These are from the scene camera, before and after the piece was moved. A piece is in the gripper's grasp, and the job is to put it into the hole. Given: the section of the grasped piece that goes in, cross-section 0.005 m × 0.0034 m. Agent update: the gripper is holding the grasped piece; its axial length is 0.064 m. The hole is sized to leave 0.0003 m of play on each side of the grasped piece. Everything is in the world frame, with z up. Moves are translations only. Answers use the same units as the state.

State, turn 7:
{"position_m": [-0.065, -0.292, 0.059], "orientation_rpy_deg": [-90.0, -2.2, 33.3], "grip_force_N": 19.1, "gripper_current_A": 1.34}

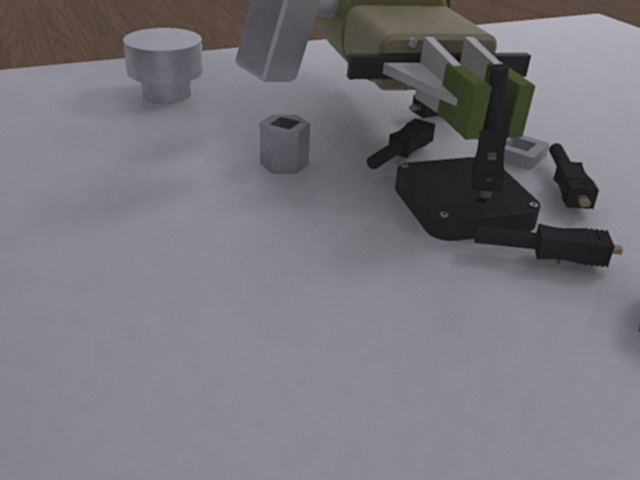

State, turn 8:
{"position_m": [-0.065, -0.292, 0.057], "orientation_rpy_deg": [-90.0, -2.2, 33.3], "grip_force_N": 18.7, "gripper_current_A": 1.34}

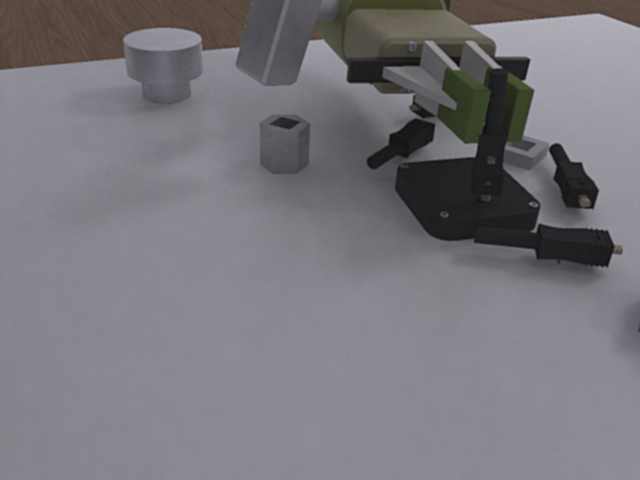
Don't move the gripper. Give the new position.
[-0.065, -0.292, 0.057]

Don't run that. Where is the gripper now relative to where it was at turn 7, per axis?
[0.000, 0.000, -0.002]
